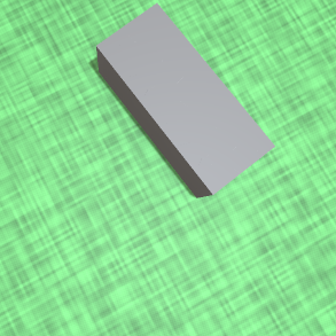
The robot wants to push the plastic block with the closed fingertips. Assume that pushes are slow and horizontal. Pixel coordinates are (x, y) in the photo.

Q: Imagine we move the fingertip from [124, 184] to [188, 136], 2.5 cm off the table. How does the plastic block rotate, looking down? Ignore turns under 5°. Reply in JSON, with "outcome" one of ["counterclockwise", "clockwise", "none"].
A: {"outcome": "counterclockwise"}
